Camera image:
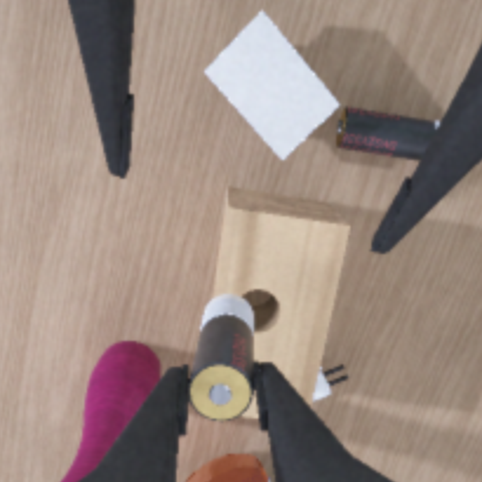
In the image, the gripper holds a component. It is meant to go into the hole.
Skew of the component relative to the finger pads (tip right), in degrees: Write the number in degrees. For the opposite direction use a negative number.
4

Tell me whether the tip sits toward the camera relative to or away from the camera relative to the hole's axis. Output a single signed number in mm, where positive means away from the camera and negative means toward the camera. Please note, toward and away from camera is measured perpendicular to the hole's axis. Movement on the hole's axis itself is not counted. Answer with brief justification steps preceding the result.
Tip at (228, 317), hole at (257, 311)
Gap along the axis ≈ 26.8 mm
Pushed straight in, it lands at (228, 290)
Its miss has a component of 23.1 px toward the camera
Scale that way ≈ 2.92 px/mm
Offset = 23.1 / 2.92 = 7.9 mm
Answer: -7.9

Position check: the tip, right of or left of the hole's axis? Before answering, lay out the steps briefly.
Tip at (228, 317), hole at (257, 311)
Gap along the axis ≈ 26.8 mm
Pushed straight in, it lands at (228, 290)
Its miss has a component of 27.5 px left
Scale that way ≈ 3.05 px/mm
Offset = 27.5 / 3.05 = 9.0 mm
Answer: Left

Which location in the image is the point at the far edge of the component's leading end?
(231, 340)

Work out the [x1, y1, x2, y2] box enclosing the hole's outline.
[235, 289, 280, 332]

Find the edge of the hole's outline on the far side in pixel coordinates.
(259, 332)

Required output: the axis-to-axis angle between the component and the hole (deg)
3
